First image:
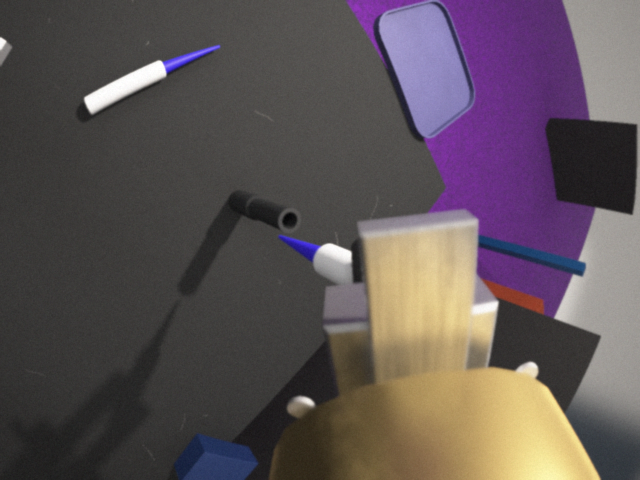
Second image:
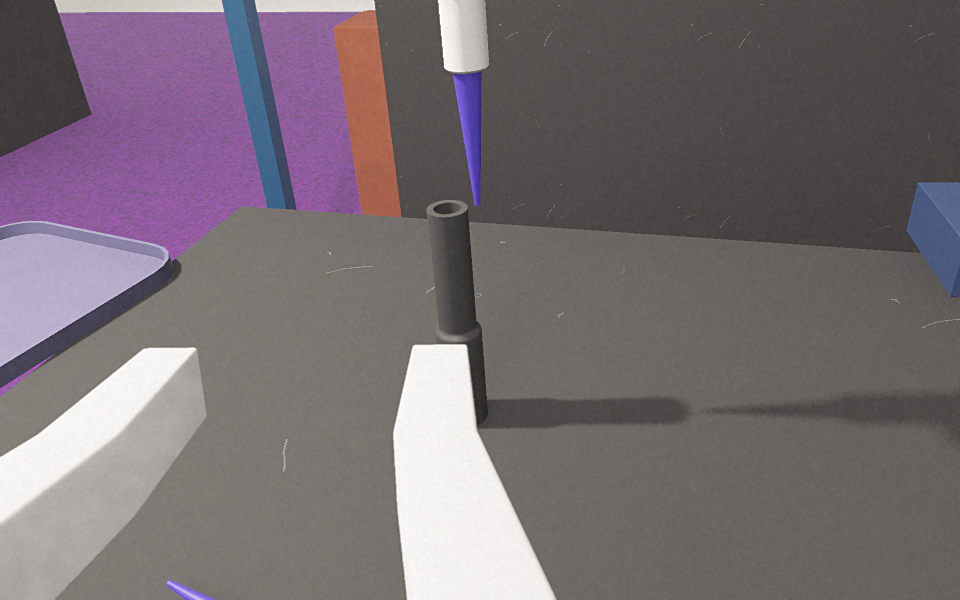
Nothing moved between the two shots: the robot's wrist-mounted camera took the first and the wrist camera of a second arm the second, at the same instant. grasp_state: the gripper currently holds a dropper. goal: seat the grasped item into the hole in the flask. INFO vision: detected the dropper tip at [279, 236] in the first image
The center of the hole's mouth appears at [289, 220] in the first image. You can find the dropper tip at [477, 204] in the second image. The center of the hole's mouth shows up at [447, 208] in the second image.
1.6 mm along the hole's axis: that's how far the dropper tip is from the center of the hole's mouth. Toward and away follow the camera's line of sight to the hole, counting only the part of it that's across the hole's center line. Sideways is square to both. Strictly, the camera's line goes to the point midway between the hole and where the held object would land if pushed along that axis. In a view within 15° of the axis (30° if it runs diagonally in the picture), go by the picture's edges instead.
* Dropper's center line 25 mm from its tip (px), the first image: [298, 246]
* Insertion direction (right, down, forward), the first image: [-0.55, -0.20, 0.81]
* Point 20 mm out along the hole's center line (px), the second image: [442, 160]
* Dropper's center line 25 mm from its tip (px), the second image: [472, 143]
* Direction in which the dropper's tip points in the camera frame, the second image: [0.06, 0.85, 0.52]
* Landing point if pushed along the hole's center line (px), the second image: [477, 208]
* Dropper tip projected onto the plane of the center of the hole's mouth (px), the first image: [278, 236]
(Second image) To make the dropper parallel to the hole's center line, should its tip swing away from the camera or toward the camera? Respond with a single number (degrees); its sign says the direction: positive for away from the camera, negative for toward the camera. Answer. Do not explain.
0
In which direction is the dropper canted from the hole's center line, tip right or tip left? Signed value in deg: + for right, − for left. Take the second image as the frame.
0
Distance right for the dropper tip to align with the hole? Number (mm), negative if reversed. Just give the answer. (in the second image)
-12.1
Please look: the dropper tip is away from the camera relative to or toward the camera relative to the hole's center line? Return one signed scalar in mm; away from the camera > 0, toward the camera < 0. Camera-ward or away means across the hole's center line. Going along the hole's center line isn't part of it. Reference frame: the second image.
-2.3
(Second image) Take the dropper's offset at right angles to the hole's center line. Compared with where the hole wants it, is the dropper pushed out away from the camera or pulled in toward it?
Pulled in
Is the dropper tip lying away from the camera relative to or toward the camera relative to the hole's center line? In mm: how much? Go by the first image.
2.9 mm toward
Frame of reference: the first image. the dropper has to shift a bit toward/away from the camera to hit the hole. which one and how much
away, 2.9 mm
